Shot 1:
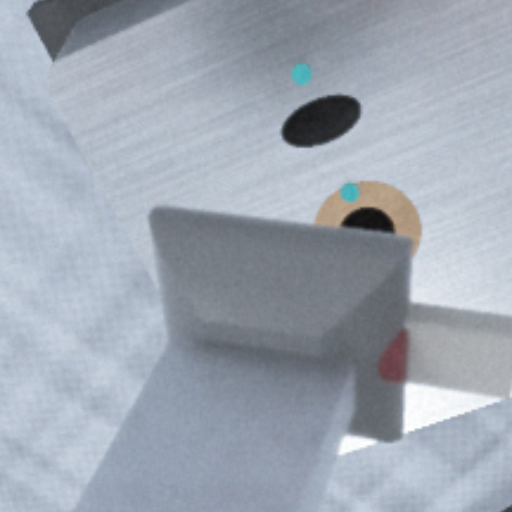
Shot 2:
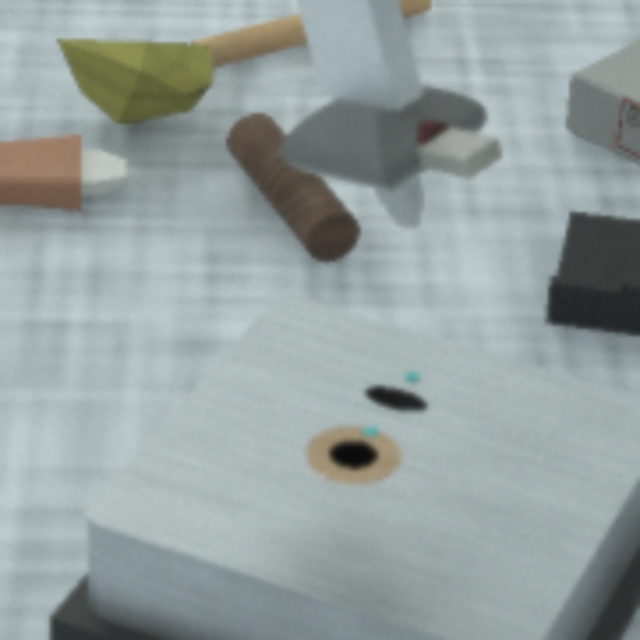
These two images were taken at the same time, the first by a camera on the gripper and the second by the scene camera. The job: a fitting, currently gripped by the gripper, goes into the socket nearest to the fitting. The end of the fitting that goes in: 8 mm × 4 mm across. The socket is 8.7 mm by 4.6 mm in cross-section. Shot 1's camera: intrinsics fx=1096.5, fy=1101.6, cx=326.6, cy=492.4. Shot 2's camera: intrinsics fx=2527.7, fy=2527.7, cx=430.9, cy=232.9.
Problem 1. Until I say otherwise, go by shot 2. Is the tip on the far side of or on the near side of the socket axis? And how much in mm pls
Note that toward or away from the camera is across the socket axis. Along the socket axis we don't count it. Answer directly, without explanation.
0 mm
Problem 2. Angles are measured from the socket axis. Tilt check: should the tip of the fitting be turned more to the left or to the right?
left
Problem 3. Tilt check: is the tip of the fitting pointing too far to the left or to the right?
right
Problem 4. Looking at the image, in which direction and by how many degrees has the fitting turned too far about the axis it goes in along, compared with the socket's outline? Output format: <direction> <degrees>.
clockwise 22
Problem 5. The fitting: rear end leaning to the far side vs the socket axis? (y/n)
yes
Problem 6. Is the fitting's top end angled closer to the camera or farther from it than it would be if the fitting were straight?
It's angled farther from the camera.
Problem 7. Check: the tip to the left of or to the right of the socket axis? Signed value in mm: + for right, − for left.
0
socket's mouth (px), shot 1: [321, 121]
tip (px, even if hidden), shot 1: [326, 236]
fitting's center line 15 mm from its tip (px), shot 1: [274, 349]
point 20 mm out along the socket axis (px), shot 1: [324, 203]
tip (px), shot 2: [407, 223]
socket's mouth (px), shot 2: [396, 399]
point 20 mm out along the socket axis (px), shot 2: [404, 268]
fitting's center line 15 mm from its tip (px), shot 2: [378, 114]
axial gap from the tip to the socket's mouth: 27 mm
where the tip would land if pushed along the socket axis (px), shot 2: [396, 399]
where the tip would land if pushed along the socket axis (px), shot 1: [321, 121]
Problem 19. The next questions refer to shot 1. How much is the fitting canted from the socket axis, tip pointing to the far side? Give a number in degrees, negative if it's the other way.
-8
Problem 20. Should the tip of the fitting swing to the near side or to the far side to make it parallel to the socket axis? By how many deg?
8 degrees to the far side
